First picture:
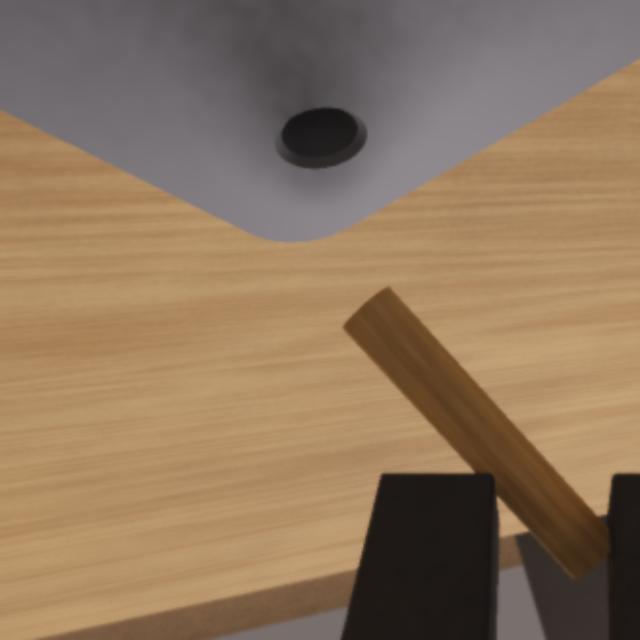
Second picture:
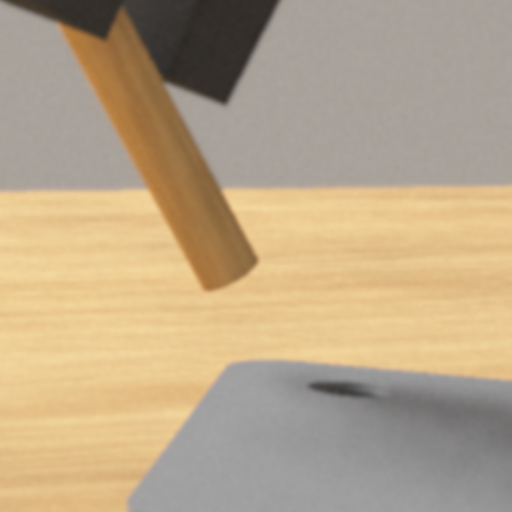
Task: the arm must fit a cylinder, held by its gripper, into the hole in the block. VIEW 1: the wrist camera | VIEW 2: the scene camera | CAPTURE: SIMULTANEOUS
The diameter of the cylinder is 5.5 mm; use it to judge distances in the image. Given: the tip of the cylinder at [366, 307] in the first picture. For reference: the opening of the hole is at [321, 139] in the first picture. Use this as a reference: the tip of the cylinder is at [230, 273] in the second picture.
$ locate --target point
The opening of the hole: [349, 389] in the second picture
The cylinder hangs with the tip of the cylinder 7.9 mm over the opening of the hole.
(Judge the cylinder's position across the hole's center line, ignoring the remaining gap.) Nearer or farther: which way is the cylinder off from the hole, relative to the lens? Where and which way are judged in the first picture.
Farther

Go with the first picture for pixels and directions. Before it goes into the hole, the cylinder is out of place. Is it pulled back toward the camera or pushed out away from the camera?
Pushed out

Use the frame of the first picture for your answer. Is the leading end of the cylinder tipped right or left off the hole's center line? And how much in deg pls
28° left

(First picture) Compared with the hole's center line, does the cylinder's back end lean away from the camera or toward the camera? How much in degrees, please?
19° away

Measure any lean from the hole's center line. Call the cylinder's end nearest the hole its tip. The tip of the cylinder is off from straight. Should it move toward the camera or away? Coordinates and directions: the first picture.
away
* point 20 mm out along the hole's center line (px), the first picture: [385, 374]
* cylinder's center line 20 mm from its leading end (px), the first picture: [520, 475]
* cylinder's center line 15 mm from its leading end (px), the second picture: [149, 124]
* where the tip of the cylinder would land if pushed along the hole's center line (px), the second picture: [224, 364]
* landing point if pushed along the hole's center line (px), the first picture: [345, 231]

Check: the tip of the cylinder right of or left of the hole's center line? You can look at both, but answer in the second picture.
left

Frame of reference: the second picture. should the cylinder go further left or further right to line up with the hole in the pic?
further right
